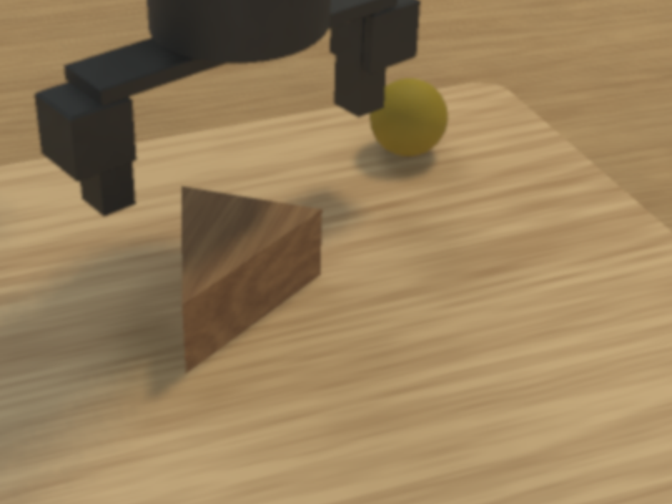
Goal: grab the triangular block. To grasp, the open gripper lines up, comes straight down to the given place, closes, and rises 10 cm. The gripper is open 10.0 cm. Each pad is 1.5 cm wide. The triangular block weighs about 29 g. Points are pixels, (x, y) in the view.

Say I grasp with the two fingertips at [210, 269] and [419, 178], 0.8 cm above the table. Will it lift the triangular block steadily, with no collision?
No.
